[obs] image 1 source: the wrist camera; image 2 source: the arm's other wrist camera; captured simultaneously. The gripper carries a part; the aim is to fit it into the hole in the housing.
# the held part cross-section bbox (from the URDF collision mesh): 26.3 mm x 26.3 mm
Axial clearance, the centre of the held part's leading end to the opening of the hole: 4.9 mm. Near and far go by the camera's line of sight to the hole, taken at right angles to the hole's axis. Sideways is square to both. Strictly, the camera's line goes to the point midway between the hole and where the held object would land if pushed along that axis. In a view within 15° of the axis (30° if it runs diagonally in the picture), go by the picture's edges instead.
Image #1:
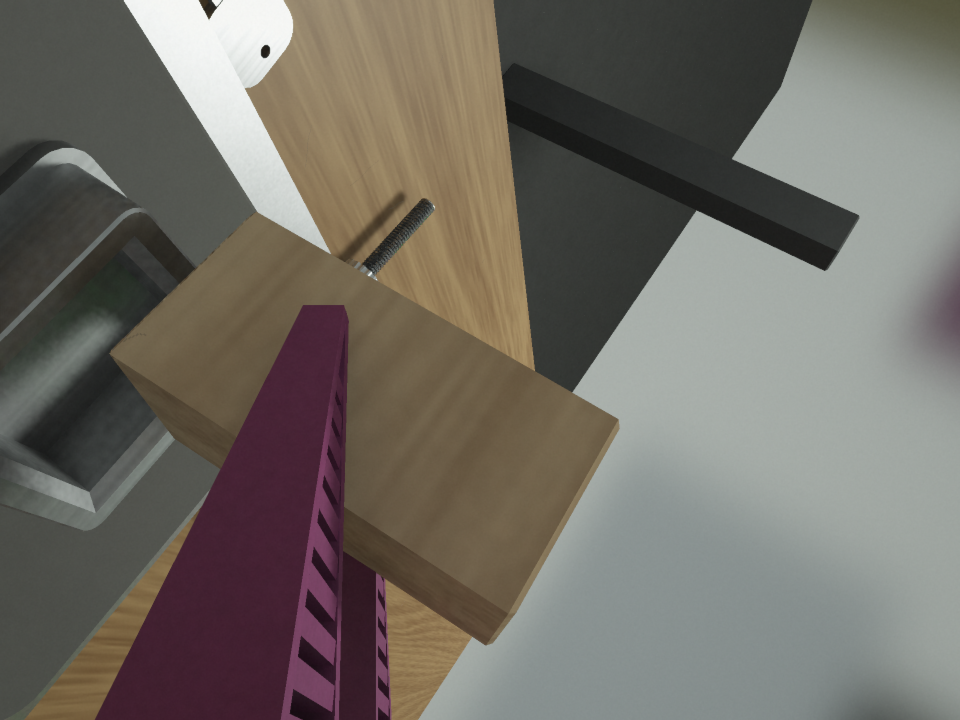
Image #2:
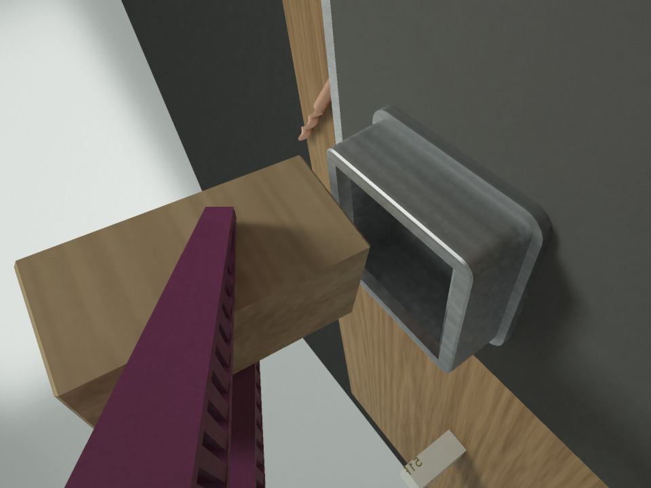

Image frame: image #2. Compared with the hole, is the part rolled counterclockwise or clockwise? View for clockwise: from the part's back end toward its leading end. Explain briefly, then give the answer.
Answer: Across its leading end, its midline runs from [300, 197] to [360, 279]
Matched to the hole, that would run from [300, 202] to [361, 273]
So it's rolled about 9° clockwise
Answer: Clockwise
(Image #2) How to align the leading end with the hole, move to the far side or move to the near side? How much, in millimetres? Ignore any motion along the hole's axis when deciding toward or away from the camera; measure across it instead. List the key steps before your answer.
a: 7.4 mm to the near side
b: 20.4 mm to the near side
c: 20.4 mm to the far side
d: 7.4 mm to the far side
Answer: Image #2: leading end at [329, 235], hole at [388, 266]
Image #1: leading end at [209, 328], hole at [113, 388]
Let g be the gap along the axis, d the offset away from image #2's camera, and s the offset downward in image #2
s ≈ -12.2 mm
In image #2 it looks 7.0 mm out along the axis: 0.93 g + 0.38 d + 0.02 s = 7.0
In image #1 it looks 3.6 mm out along the axis: 0.78 g - 0.54 d - 0.32 s = 3.6
Solving: g = 4.8 mm, d = 7.4 mm
Answer: a
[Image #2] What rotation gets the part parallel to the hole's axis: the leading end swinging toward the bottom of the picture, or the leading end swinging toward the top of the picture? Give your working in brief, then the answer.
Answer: Leading end at [329, 235]
50 mm back along its center line: [96, 341]
If it were straight, that would be at [113, 367]
The difference has a component of 30.0 px toward the top of the picture
At about 5.38 px/mm, that's 30.0 / 5.38 = 5.6 mm
Its back end leans asin(5.6 / 50) = 6° that way, so its leading end points toward the bottom of the picture
Answer: Up
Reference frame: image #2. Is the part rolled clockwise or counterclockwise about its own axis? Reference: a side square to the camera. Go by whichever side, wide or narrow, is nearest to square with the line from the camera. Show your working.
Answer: Across its leading end, its midline runs from [300, 197] to [360, 279]
Square to the camera, that would run from [305, 183] to [352, 287]
So it's rolled about 29° counterclockwise
Answer: Counterclockwise
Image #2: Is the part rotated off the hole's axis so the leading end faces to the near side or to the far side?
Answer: Far side
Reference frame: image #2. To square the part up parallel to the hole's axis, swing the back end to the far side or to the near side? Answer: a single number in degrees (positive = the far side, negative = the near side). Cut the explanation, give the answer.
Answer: +4
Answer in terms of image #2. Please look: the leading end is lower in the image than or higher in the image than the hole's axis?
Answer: Higher
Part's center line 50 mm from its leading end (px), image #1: [510, 516]
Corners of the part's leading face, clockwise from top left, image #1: [111, 349], [250, 215], [279, 313], [172, 430]
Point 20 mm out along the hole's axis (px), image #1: [214, 466]
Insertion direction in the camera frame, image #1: [-0.81, -0.49, 0.31]
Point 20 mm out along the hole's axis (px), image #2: [308, 319]
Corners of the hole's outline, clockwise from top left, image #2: [342, 178], [445, 269], [432, 348], [350, 263]
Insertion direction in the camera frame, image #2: [0.81, -0.50, 0.30]
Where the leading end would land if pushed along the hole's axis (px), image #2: [347, 225]
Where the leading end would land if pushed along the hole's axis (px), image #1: [185, 312]
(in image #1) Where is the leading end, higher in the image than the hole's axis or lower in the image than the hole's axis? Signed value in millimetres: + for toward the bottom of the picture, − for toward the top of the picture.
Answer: -14.2
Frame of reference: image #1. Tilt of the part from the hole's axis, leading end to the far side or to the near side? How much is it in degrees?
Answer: Near side, 7°
